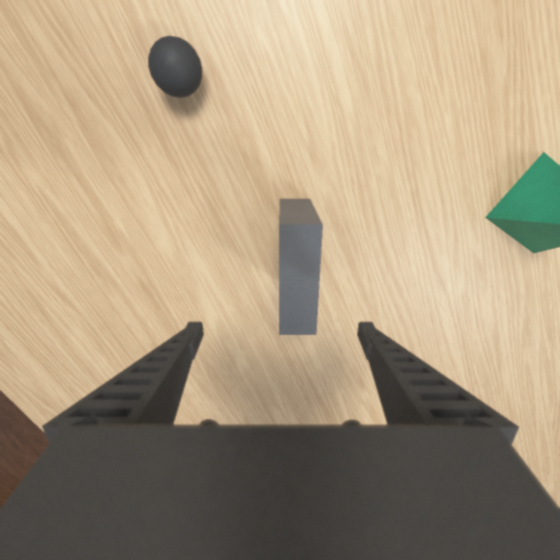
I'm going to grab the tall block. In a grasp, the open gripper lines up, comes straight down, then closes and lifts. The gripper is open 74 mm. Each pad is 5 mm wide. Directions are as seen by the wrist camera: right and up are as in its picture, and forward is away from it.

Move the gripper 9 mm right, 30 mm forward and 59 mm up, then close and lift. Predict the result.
It's held firmly, and lifts cleanly.

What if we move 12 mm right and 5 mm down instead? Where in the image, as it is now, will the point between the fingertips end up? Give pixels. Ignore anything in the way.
(306, 339)

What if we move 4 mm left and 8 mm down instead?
(272, 344)

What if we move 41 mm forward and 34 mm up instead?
(280, 263)

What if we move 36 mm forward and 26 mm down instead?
(280, 363)
